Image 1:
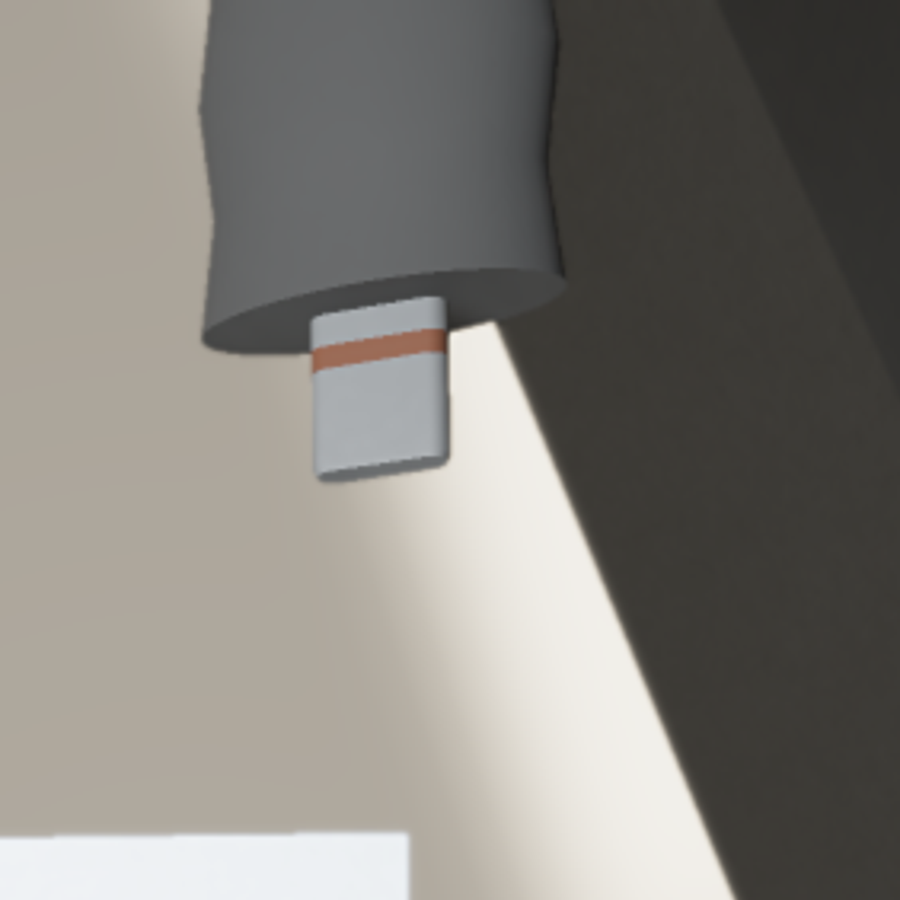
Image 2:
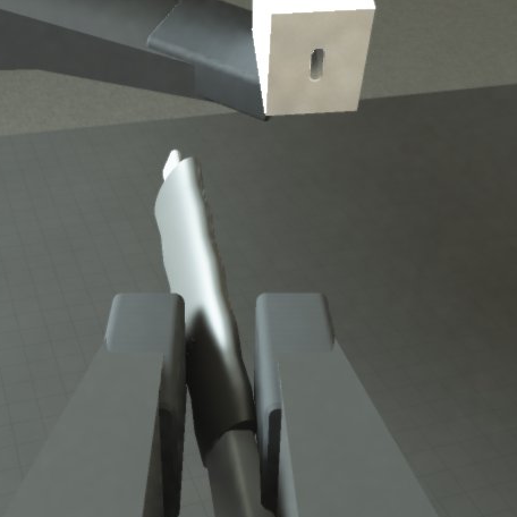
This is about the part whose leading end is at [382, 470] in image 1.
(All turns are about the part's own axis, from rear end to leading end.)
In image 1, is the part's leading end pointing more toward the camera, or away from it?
Toward

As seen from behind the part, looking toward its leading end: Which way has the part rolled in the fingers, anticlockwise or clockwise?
Clockwise

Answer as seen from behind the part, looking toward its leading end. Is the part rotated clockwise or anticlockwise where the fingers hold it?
Clockwise
